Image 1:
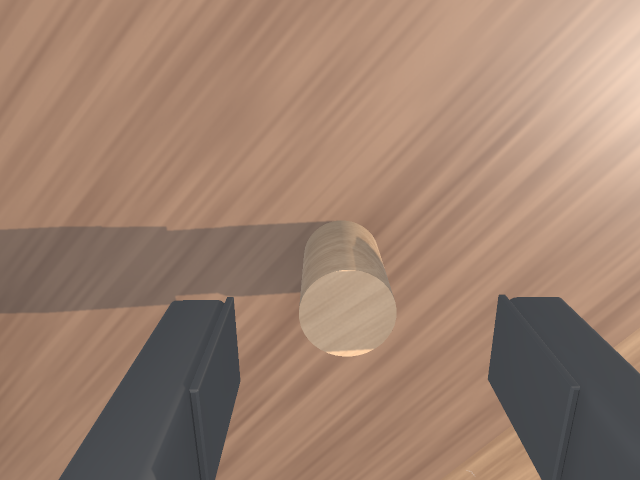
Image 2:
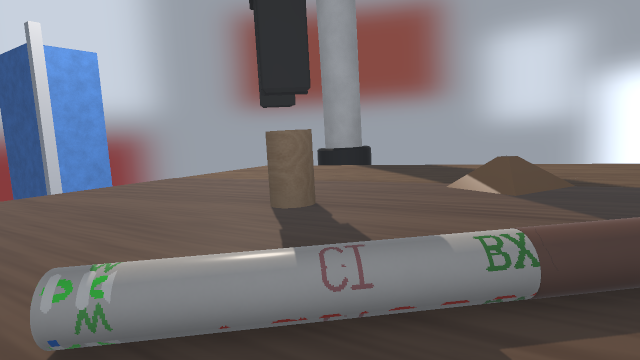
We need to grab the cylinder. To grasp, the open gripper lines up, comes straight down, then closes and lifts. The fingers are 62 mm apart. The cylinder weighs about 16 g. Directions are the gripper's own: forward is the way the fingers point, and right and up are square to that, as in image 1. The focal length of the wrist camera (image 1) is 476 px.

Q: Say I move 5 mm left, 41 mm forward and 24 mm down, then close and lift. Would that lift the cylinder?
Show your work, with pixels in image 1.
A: Open fingertips: (247, 336) and (429, 335)
Their height above the table: 21 mm
Way in: clear.
The fingers overlap it by 23 mm from their tips.
They only catch its edge, so the first finger pushes it aside.
Answer: No.

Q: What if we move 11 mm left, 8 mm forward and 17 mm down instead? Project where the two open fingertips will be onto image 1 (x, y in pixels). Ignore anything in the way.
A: (204, 379) and (433, 377)

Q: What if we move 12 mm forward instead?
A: (244, 316) and (477, 314)

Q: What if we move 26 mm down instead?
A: (244, 425) and (481, 423)

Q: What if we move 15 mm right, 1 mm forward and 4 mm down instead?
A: (299, 351) and (549, 349)

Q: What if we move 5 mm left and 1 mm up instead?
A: (218, 336) and (473, 334)

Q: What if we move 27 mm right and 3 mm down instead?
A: (349, 348) and (602, 346)

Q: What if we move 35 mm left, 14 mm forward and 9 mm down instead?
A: (120, 343) and (343, 341)
